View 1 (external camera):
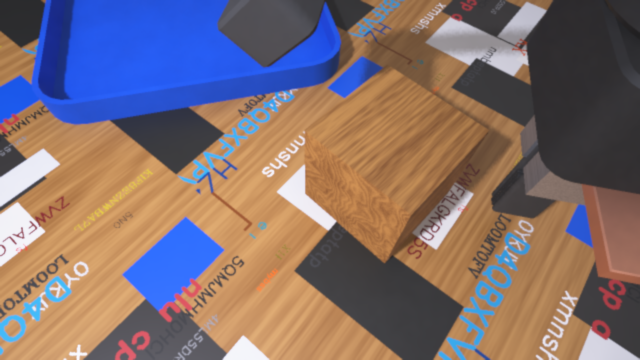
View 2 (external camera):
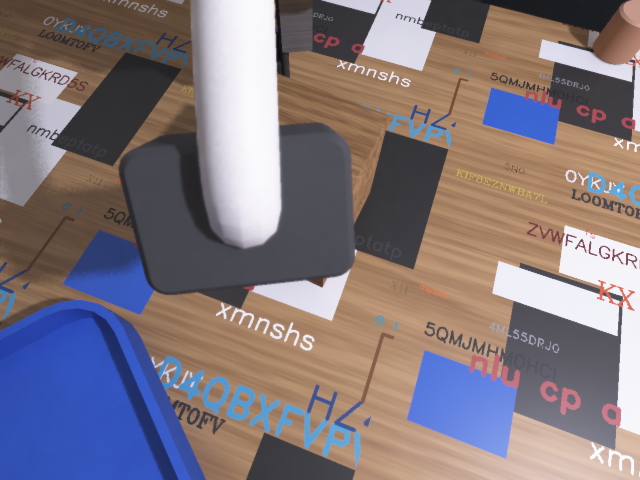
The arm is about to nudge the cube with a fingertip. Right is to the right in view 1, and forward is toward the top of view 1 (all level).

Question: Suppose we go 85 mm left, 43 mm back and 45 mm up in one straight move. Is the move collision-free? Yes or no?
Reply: No
